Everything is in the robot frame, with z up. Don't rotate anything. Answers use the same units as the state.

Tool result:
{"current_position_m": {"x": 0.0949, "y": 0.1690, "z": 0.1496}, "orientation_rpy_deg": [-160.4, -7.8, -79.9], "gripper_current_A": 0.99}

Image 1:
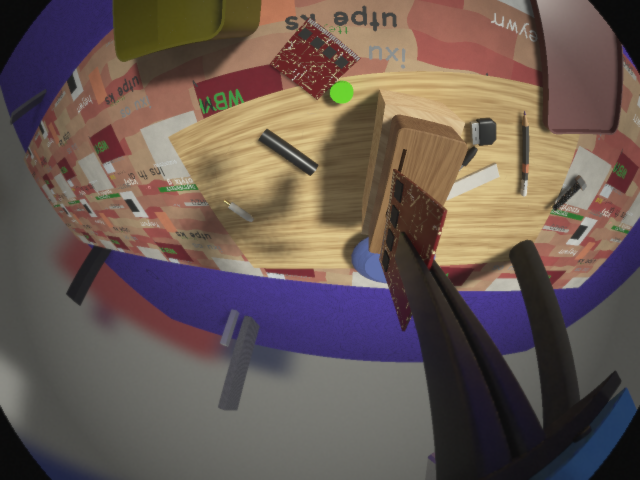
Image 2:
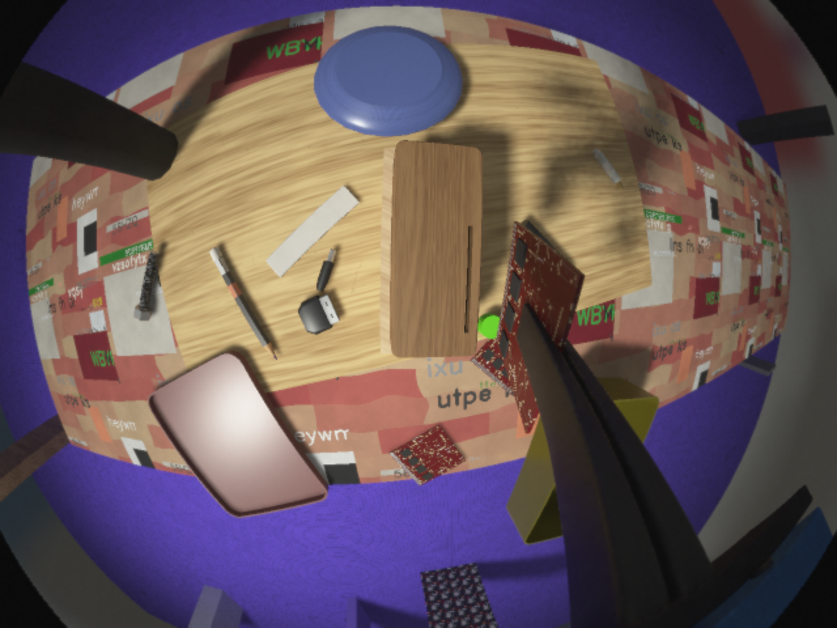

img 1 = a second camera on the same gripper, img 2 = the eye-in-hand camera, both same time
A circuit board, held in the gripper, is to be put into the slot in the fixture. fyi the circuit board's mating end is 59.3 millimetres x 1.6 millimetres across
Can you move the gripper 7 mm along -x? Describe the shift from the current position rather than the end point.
{"x": -0.0070, "y": 0.0000, "z": 0.0000}
